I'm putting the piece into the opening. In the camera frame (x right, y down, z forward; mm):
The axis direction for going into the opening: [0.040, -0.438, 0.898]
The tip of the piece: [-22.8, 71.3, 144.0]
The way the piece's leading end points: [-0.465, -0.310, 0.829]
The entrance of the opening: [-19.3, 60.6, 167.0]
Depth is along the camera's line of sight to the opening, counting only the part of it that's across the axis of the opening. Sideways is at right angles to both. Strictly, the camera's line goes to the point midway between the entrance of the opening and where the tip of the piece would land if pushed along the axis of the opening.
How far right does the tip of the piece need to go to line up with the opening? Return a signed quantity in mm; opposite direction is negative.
2.6

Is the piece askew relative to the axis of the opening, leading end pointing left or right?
left

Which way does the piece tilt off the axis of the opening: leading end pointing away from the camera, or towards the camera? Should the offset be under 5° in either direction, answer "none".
away
